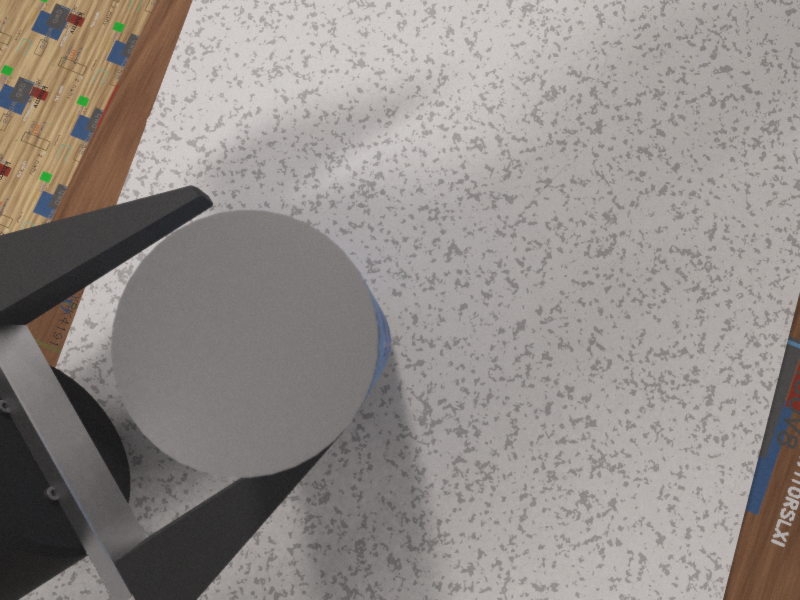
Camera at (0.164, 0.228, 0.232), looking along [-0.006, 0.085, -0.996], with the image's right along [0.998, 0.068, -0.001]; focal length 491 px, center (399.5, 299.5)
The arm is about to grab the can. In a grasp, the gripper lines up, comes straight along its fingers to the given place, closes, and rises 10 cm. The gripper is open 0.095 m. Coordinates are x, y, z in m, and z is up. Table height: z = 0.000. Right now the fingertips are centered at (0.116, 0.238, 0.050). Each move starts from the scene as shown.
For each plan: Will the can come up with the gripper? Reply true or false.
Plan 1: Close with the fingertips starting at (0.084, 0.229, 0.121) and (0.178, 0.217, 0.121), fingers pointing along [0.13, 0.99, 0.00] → true
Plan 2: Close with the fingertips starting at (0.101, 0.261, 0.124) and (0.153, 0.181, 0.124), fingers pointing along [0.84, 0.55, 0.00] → true
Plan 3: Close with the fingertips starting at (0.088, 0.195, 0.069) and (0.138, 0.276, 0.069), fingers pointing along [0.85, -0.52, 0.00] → false
